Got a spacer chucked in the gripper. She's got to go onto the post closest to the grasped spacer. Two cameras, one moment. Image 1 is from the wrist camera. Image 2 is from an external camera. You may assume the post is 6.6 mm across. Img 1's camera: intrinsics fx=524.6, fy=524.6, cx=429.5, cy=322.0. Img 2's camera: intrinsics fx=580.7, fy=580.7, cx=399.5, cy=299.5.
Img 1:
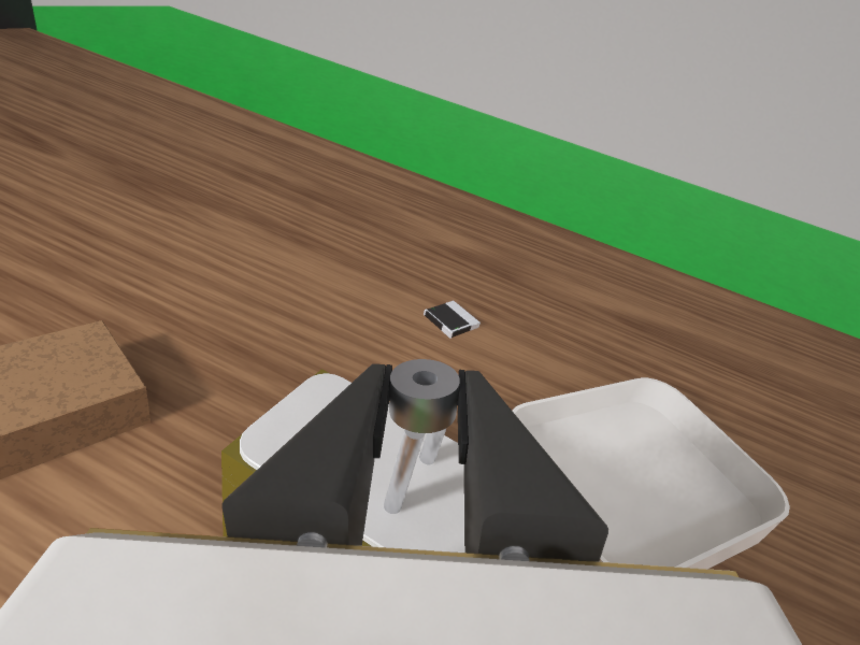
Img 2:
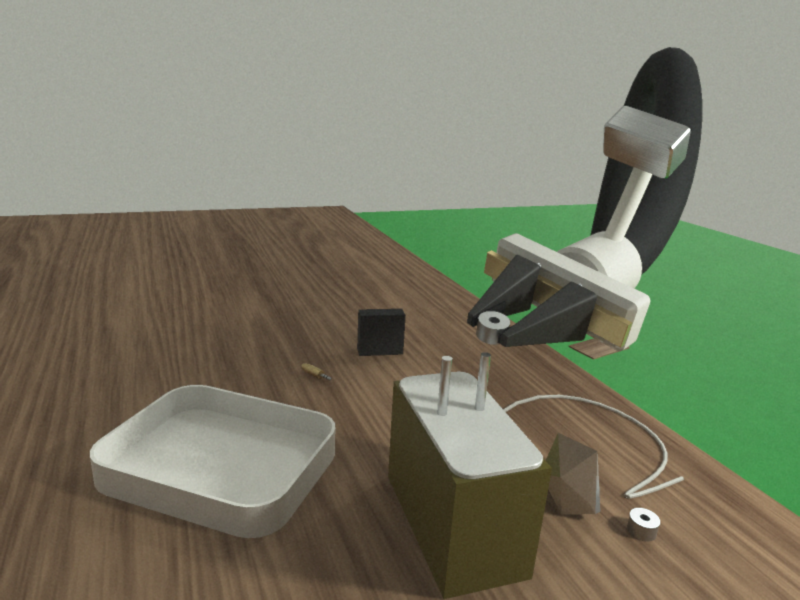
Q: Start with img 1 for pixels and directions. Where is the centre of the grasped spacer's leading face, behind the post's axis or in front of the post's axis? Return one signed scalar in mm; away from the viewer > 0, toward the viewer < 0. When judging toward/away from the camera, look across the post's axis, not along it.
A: -3
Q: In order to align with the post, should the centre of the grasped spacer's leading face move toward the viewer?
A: no
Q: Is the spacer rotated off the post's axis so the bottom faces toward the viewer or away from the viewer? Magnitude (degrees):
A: toward, 6°
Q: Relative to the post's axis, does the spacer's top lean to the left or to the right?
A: left
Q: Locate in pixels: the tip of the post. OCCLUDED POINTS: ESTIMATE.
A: (414, 431)
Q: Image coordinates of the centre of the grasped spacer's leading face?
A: (422, 411)
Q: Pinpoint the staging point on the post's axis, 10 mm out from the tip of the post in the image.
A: (421, 409)
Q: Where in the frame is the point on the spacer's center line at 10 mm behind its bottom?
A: (424, 384)
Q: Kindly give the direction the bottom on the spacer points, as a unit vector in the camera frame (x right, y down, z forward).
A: [-0.06, 0.88, 0.48]
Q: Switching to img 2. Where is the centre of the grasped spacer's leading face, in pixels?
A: (491, 335)
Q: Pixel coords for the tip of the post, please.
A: (485, 354)
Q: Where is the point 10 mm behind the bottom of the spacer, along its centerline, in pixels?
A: (493, 322)
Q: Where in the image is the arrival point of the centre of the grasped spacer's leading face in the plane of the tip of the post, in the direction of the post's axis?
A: (489, 353)
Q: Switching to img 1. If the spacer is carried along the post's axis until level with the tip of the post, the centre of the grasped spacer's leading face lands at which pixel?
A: (414, 439)
